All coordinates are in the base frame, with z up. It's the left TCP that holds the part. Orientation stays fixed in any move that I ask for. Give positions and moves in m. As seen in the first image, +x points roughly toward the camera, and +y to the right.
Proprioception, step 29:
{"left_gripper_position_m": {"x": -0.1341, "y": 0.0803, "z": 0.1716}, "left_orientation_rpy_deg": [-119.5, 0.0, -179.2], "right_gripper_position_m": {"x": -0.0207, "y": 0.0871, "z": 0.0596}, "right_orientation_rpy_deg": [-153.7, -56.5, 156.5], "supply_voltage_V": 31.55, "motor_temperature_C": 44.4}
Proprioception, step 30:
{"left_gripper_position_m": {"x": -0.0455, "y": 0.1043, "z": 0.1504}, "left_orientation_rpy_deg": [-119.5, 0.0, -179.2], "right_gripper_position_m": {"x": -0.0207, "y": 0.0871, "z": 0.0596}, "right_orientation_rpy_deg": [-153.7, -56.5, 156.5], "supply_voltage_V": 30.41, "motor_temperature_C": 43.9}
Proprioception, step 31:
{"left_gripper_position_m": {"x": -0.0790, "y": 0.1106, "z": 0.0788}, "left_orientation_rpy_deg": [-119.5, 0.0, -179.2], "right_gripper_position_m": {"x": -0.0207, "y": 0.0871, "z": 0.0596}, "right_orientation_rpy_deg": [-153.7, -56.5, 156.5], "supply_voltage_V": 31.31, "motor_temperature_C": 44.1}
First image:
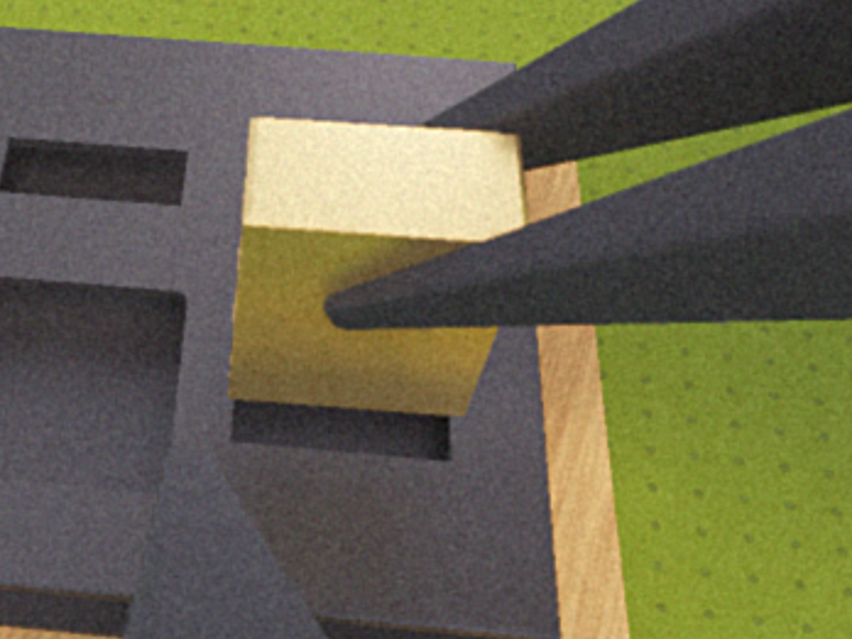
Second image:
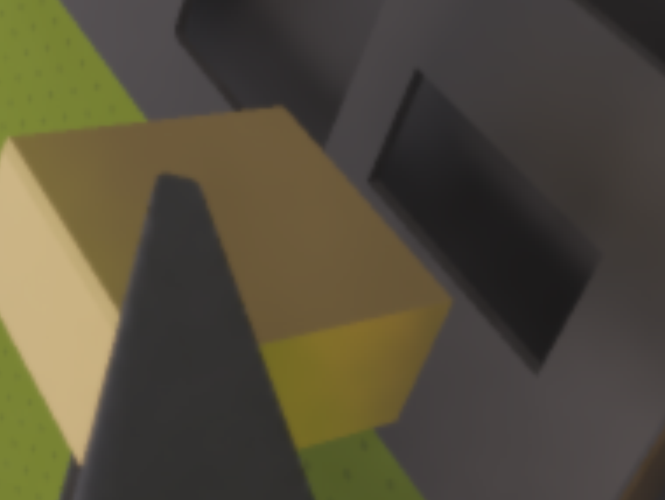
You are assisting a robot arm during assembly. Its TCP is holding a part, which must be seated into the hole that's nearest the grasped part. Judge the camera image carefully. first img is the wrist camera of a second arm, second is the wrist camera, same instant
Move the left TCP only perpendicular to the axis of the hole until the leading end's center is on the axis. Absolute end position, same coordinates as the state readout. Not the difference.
{"x": -0.0835, "y": 0.1122, "z": 0.0788}
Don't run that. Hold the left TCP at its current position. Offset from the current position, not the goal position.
{"x": 0.0000, "y": 0.0000, "z": 0.0000}
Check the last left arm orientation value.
[-119.5, 0.0, -179.2]
